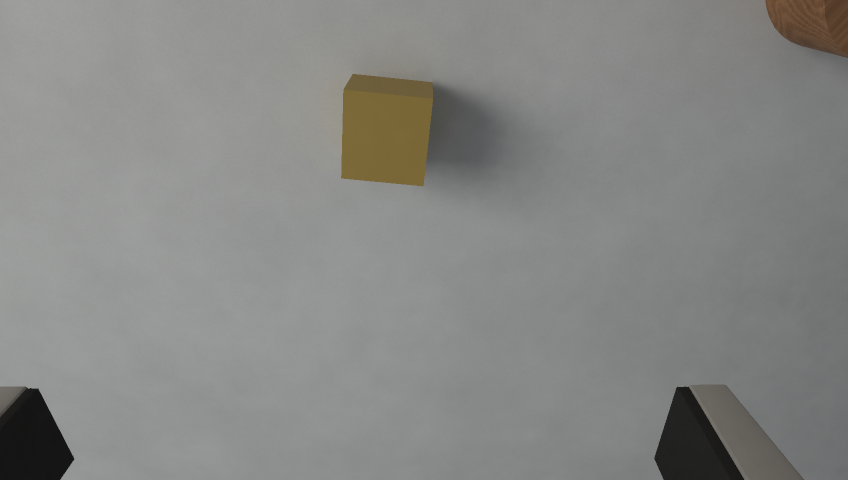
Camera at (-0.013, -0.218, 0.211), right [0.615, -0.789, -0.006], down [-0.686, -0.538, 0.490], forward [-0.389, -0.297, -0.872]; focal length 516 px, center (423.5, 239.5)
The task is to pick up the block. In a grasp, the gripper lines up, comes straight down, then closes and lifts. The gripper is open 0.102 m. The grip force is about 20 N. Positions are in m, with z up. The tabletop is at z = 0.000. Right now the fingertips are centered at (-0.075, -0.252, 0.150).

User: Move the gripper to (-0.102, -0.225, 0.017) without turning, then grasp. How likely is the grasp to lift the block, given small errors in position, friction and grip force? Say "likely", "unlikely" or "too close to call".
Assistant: too close to call

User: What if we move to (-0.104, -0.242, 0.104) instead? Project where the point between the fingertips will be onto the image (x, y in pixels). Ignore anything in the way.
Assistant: (286, 328)
